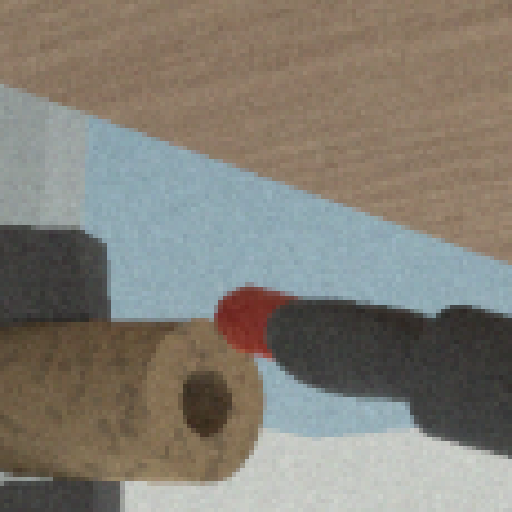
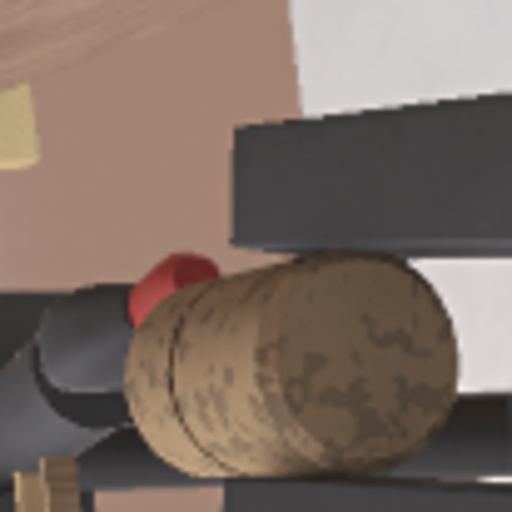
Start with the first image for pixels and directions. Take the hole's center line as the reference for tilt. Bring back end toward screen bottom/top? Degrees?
Toward screen top, 12°

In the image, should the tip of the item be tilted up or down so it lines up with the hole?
down

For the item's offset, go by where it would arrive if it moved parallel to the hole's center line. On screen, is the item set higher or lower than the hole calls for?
higher

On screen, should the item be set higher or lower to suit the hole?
lower
